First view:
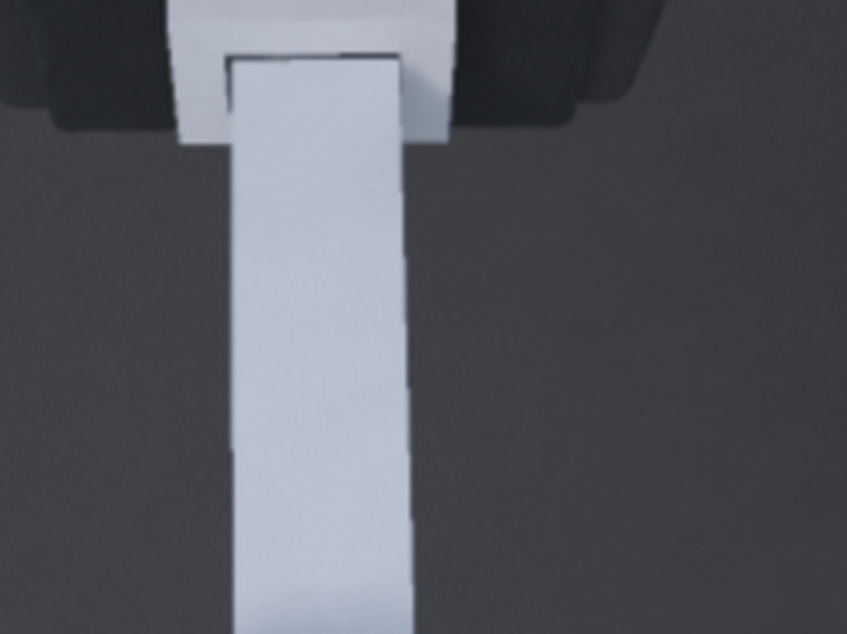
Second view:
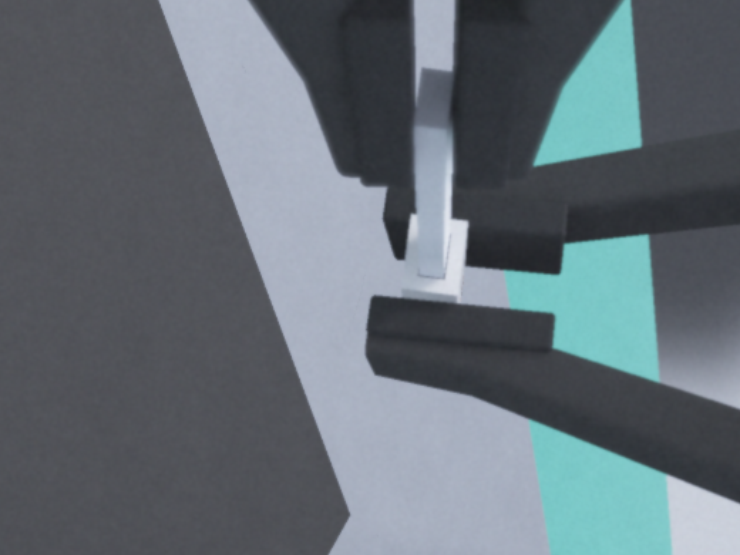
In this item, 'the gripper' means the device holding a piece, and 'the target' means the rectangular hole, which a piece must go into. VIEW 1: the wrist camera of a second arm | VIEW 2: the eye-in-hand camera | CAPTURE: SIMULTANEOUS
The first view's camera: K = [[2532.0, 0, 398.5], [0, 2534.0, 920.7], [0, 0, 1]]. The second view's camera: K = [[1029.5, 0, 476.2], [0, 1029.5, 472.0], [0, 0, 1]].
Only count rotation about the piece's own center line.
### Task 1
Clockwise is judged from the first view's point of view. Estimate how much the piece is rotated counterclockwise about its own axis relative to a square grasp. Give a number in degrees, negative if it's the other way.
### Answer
-7
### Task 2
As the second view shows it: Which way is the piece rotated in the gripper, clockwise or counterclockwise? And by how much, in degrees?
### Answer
clockwise, 7°
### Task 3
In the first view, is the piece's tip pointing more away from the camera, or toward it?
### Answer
away
